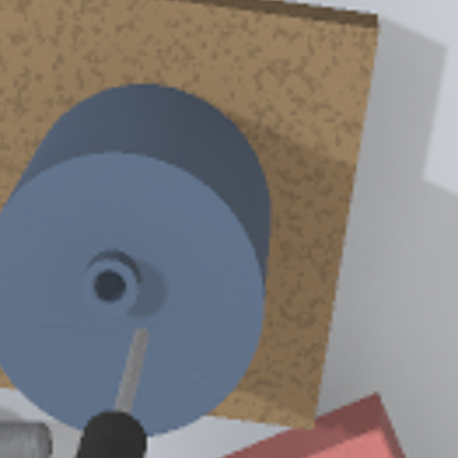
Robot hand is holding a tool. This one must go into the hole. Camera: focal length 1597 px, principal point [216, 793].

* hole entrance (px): [110, 287]
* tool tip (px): [143, 328]
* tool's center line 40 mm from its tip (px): [114, 441]
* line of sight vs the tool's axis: 19°
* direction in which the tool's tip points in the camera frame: [0.05, -0.57, 0.82]
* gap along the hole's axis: 19 mm
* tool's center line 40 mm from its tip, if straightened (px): [113, 443]
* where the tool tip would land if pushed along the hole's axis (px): [154, 285]
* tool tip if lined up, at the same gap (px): [95, 330]
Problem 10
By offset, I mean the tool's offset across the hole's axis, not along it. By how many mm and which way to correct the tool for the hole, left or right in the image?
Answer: 6 mm left
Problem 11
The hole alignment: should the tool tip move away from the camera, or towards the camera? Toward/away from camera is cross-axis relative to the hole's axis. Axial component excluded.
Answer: away
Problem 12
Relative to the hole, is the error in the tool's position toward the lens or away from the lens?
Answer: Toward the lens
